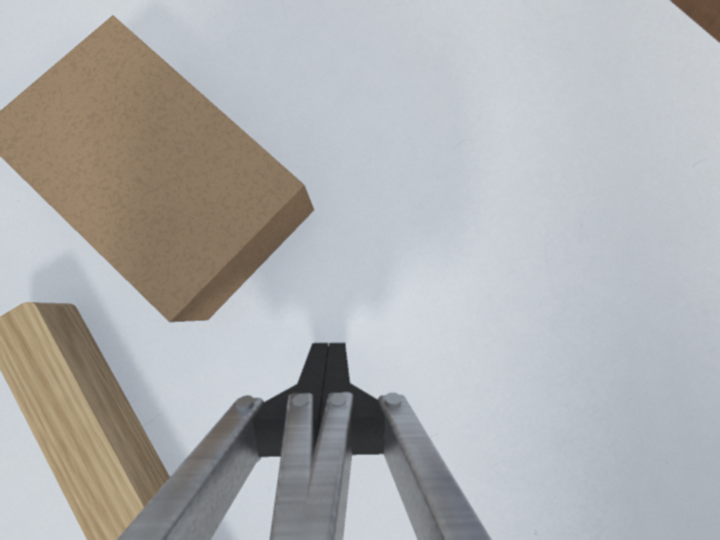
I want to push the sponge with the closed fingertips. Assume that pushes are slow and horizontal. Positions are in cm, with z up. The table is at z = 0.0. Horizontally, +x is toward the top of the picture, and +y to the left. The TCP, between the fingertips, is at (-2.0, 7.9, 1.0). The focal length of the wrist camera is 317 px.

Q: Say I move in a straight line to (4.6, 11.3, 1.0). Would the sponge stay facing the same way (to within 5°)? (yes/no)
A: no

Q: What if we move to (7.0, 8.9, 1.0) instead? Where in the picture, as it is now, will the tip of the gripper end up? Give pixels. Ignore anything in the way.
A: (307, 136)
